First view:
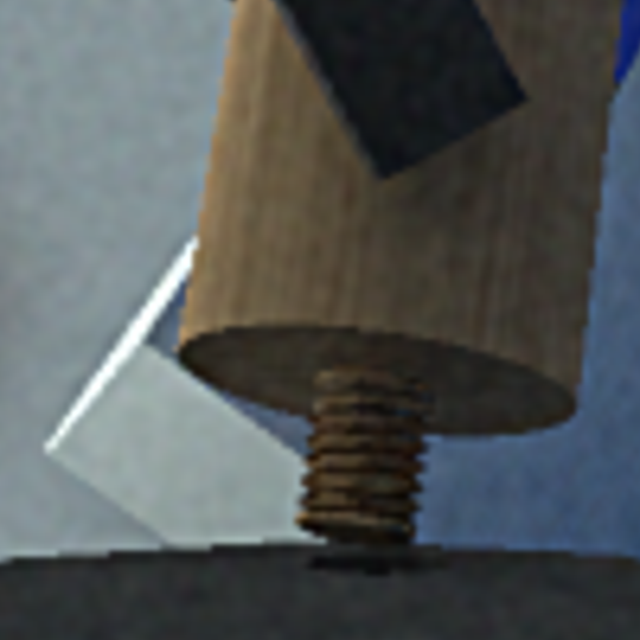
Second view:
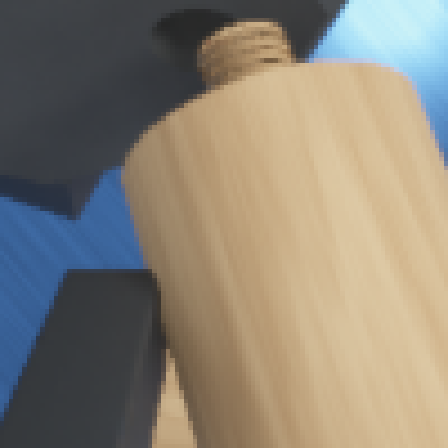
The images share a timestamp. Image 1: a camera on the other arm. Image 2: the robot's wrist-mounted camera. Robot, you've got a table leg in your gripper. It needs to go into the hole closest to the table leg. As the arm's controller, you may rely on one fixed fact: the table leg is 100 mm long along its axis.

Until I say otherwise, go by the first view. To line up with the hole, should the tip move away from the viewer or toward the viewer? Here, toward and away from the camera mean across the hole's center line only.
Toward
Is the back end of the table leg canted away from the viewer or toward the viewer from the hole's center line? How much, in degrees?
18° away
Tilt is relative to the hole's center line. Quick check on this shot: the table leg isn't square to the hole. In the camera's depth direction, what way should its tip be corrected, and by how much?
Away from the camera, 18°
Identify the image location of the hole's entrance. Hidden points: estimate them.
x=378, y=563
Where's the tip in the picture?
x=355, y=534
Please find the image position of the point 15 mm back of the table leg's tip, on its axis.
x=380, y=350
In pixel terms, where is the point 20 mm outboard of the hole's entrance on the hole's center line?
x=377, y=300
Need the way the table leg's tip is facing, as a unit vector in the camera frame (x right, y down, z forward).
[-0.14, 0.95, -0.27]
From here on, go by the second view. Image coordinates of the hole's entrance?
x=200, y=41
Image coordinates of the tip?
x=239, y=45
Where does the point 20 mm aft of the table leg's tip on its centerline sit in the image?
x=294, y=208
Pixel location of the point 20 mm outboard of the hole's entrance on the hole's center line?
x=191, y=196
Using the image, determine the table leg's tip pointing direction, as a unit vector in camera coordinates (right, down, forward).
[-0.31, -0.85, 0.43]
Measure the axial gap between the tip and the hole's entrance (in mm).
1.6
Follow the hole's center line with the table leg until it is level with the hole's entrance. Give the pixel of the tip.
x=240, y=33
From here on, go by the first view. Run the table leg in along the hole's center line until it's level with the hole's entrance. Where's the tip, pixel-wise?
x=355, y=555
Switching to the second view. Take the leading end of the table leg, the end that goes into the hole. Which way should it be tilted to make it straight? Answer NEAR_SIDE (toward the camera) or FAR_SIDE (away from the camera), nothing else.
FAR_SIDE
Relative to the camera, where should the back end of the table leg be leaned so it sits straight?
Toward the camera
